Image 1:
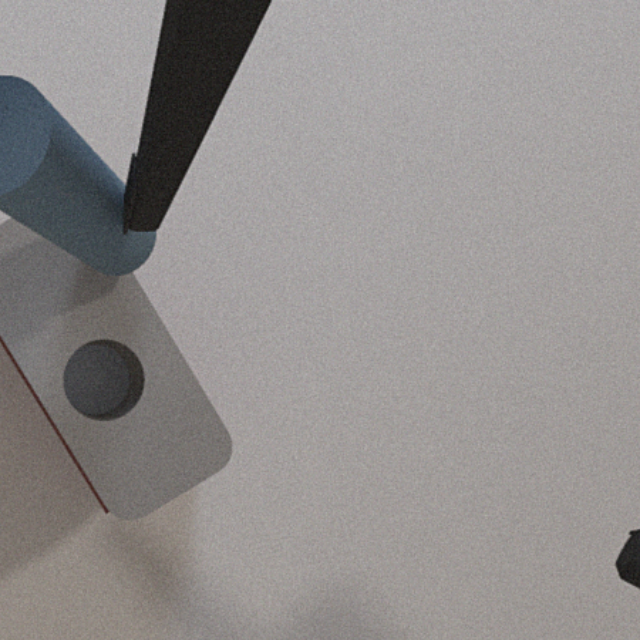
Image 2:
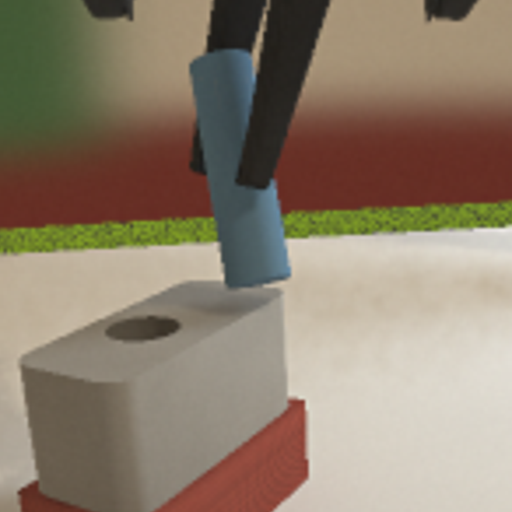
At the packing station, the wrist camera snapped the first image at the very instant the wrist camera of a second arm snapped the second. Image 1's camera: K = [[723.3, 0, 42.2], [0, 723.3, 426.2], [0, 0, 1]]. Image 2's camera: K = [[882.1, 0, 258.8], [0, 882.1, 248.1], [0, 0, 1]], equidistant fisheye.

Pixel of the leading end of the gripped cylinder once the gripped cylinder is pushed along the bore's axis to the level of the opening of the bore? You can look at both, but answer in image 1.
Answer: [115, 242]

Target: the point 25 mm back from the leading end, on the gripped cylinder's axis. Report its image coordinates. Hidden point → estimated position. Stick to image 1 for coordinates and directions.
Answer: [82, 207]

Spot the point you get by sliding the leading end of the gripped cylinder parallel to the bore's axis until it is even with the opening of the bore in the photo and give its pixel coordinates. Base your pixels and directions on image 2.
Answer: [260, 307]

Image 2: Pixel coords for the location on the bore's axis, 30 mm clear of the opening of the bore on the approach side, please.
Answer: [132, 215]

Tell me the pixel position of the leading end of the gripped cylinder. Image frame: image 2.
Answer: [259, 282]

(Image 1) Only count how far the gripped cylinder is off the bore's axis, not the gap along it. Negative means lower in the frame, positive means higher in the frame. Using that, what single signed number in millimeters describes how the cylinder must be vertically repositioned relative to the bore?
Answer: -33.3 mm

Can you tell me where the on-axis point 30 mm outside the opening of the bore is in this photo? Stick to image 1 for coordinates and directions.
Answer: [116, 381]

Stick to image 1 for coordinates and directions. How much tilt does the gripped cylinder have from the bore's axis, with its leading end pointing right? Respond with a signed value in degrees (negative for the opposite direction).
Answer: 23

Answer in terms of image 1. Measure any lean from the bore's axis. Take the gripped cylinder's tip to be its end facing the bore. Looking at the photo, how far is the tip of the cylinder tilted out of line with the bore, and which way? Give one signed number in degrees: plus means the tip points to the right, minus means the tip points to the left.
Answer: 23°

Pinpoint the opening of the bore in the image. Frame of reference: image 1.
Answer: [103, 380]

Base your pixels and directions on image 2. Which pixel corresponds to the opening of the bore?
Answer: [142, 328]

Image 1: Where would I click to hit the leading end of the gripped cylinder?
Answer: [118, 237]

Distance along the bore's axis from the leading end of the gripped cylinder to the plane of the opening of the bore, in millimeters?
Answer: 7.2 mm

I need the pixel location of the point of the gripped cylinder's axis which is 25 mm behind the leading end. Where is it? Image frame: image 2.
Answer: [243, 193]

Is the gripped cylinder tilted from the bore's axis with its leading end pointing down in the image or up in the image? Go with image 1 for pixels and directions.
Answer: Down

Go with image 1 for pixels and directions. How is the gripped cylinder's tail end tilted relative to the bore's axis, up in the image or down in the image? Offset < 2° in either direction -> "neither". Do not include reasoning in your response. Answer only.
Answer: Up

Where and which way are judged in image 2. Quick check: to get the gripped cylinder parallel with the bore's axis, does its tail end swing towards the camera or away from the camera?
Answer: Towards

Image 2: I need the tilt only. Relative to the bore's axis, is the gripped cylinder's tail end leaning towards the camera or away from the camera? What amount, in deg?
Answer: 22° away
